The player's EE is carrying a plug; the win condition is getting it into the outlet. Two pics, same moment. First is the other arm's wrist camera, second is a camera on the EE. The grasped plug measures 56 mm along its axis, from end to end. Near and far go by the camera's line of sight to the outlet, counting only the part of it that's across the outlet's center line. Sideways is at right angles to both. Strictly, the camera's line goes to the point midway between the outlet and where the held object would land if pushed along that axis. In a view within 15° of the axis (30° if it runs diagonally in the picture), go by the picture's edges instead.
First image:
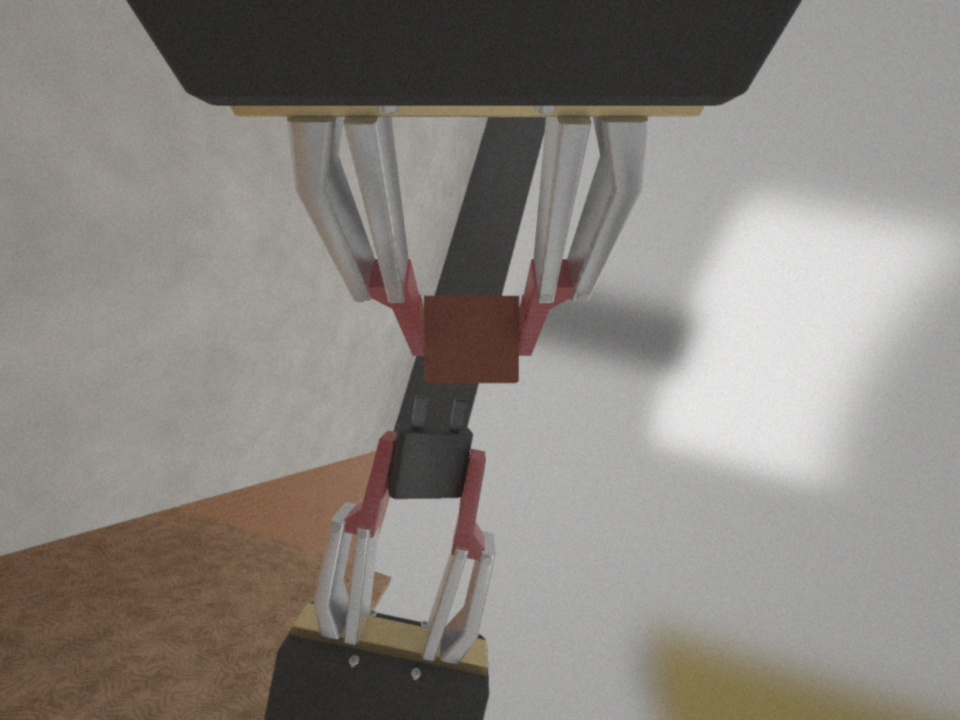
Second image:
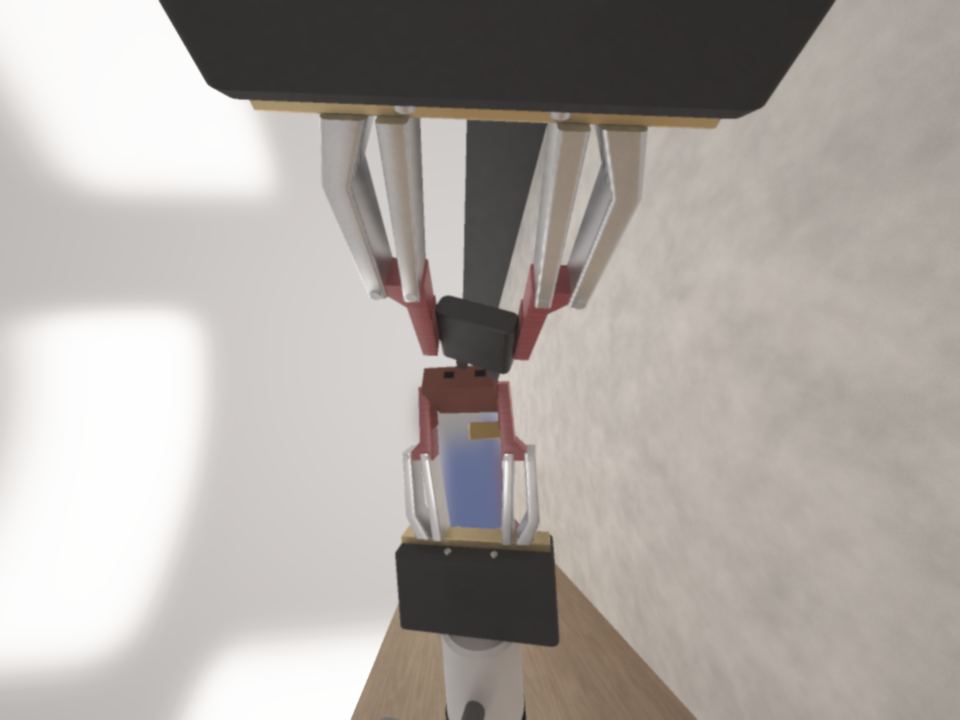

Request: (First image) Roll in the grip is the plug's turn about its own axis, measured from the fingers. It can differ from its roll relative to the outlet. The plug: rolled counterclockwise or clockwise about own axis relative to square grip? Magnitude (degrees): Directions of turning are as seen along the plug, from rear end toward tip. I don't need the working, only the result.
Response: clockwise, 19 degrees

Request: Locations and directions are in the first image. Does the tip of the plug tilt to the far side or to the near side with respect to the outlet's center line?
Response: near side

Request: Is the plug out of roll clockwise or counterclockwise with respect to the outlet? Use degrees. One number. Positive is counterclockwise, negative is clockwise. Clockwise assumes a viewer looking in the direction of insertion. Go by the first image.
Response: -18

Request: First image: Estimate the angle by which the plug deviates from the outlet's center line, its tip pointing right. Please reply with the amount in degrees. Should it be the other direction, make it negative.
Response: 9

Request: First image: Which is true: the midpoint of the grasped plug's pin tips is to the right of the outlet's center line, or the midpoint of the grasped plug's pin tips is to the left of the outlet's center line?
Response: left

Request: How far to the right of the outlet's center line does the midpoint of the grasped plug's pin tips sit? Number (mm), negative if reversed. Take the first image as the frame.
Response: -11.6

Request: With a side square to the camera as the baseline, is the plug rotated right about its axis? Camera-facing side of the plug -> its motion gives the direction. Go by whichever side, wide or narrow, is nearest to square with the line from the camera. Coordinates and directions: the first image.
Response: yes

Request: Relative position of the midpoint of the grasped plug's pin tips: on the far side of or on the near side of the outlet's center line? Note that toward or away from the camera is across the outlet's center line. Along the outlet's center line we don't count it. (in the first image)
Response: near side
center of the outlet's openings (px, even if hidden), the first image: (462, 381)
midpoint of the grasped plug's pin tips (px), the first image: (441, 398)
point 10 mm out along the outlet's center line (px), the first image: (462, 398)
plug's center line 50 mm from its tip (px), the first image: (427, 482)
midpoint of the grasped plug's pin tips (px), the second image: (478, 371)
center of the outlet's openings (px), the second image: (464, 373)
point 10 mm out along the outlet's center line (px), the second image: (461, 367)
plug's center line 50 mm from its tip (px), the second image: (476, 320)
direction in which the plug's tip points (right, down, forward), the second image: [0.03, 0.56, 0.83]
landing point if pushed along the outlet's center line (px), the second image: (480, 377)
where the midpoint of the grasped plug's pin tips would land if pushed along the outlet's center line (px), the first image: (441, 381)

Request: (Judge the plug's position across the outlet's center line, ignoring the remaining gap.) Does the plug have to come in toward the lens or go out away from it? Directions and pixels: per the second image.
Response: out

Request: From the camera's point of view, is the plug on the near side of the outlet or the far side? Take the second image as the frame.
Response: The near side.
